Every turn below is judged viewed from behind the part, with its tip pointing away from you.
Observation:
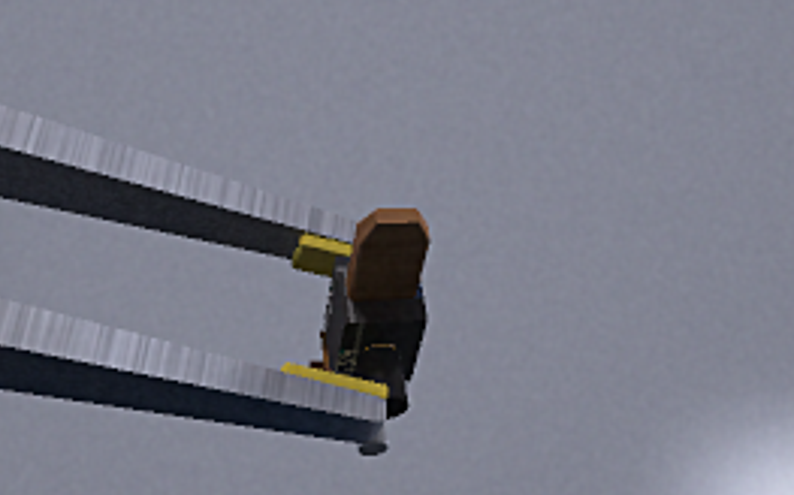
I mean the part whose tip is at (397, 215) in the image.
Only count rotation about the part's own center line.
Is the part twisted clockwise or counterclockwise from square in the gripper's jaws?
clockwise
